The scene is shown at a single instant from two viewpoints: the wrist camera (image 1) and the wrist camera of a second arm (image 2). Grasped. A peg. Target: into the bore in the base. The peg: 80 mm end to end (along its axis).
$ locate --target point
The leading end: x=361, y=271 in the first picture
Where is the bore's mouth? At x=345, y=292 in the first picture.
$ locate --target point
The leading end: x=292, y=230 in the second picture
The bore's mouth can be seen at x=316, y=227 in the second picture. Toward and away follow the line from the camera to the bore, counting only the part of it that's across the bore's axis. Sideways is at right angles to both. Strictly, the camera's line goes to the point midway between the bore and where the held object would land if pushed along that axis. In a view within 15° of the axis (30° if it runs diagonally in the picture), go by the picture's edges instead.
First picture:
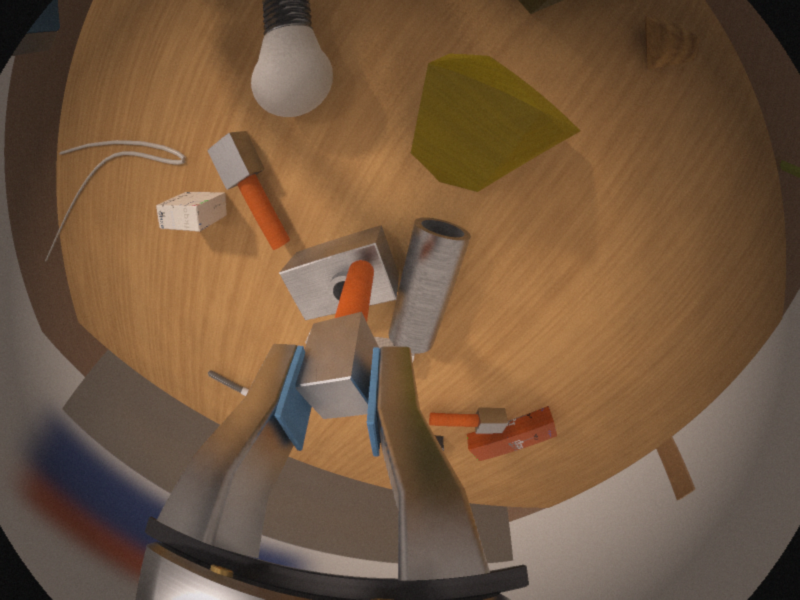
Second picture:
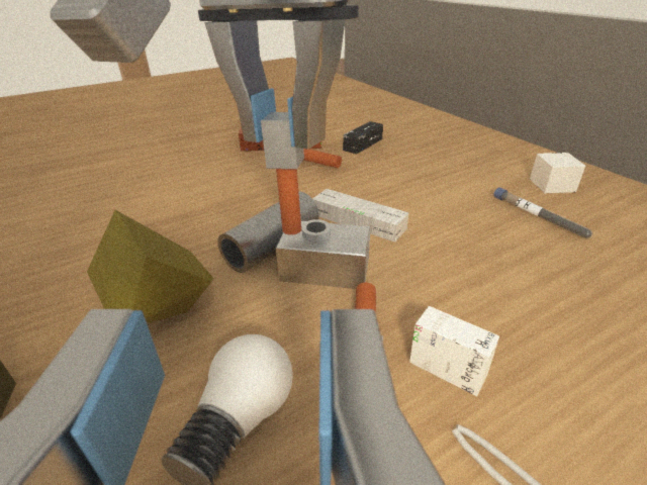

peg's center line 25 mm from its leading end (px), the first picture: x=355, y=299
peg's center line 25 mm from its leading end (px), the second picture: x=289, y=198
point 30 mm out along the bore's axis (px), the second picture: x=314, y=190
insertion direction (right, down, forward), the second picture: [0.02, 0.82, 0.57]
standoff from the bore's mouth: 3.2 mm
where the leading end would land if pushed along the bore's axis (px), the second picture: x=292, y=233
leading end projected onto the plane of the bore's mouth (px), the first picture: x=362, y=268

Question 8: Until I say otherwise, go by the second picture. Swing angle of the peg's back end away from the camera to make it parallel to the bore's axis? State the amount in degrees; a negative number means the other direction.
-3

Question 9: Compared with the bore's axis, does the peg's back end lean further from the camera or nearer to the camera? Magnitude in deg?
3° further

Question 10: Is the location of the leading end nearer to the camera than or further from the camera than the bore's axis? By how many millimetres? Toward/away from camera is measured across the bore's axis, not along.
7.3 mm nearer

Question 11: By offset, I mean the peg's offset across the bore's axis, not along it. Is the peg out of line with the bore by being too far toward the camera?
Yes

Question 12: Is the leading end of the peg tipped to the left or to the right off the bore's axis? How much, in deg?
1° right

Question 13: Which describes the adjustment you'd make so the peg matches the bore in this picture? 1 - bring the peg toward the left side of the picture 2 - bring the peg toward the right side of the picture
2

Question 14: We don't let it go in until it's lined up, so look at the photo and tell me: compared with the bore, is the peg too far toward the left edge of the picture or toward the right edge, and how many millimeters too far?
Toward the left edge, 17.2 mm
